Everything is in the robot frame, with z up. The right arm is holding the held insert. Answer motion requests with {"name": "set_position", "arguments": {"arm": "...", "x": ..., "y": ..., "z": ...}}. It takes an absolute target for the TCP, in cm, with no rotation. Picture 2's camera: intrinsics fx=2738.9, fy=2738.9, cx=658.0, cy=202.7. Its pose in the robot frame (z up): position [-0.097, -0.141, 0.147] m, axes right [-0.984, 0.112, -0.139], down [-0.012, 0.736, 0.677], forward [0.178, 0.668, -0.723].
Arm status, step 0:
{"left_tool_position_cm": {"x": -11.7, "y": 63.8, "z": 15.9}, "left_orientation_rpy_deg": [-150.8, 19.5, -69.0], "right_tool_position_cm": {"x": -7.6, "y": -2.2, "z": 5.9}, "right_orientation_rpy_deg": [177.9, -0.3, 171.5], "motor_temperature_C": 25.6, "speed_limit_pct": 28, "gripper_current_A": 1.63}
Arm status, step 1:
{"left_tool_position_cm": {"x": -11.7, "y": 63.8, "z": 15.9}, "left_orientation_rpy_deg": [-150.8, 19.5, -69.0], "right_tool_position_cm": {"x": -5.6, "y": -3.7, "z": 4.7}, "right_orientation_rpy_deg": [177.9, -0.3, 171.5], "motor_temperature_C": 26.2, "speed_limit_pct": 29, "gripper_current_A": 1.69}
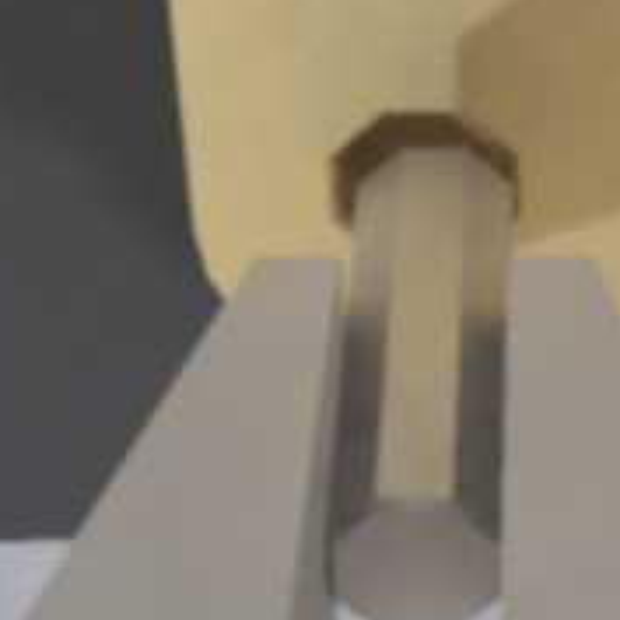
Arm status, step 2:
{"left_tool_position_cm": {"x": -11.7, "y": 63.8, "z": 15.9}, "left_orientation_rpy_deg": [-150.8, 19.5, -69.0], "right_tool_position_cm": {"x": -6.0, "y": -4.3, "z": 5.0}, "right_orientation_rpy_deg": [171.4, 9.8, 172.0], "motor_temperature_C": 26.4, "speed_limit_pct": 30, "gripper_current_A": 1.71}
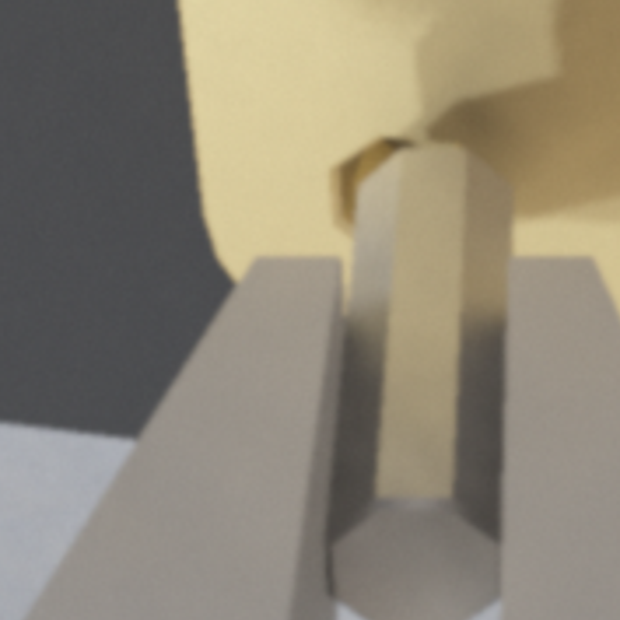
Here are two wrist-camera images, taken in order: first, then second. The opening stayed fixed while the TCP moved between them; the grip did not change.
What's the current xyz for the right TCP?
{"x": -6.0, "y": -4.3, "z": 5.0}

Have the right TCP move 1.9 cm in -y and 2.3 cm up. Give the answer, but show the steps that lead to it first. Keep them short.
Now at {"x": -6.0, "y": -4.3, "z": 5.0}
Move by {"x": 0.0, "y": -1.9, "z": 2.3}
x: -6.0 + 0.0 = -6.0
y: -4.3 - 1.9 = -6.2
z: 5.0 + 2.3 = 7.3
So: {"name": "set_position", "arguments": {"arm": "right", "x": -6.0, "y": -6.2, "z": 7.3}}
